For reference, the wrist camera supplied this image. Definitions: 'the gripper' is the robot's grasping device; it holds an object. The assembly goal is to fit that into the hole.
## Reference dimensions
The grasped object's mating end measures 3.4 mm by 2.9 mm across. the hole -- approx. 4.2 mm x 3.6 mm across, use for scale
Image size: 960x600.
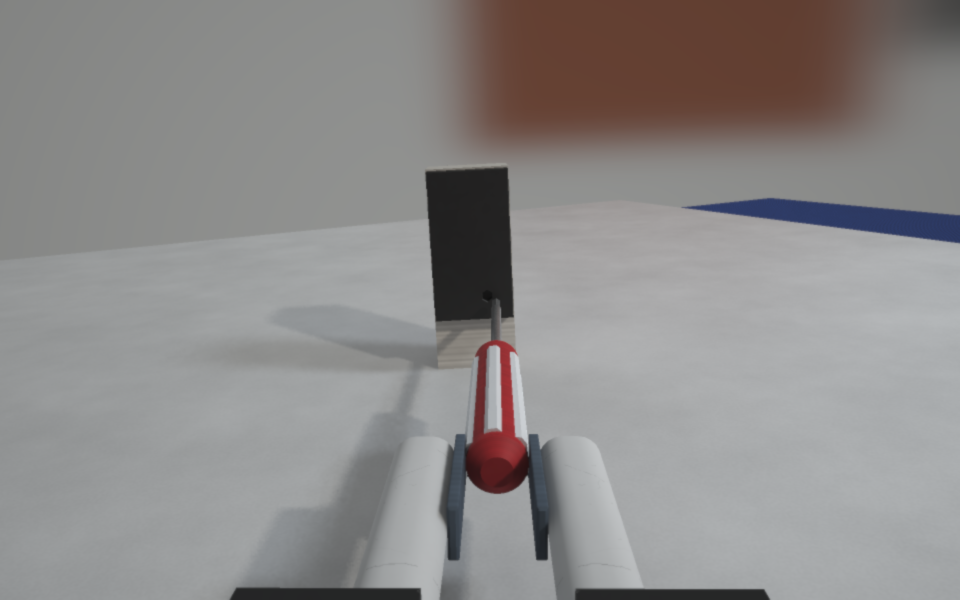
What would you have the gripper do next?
Swing the object's tail end 2° right, pivoting on its tip. Roll it 2° counterclockwise, as seen from its tail end. Move the object 3.1 mm left and 1.3 mm up in the image. Then slide it straight in.
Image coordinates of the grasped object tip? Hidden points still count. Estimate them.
(496, 302)
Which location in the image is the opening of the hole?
(487, 296)
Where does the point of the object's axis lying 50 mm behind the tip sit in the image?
(496, 342)
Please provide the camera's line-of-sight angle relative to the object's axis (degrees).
14°
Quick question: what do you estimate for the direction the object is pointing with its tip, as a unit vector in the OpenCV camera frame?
[0.02, -0.24, 0.97]
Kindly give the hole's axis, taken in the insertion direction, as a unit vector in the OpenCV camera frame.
[-0.02, -0.23, 0.97]
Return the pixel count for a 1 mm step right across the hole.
2.6
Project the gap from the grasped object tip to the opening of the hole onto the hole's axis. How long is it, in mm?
Can't tell exactly when looking along the axis: about 0 to 11 mm. A side view would settle it.
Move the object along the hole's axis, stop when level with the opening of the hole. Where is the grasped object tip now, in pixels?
(495, 299)
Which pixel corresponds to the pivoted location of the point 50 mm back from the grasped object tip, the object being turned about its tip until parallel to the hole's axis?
(502, 341)
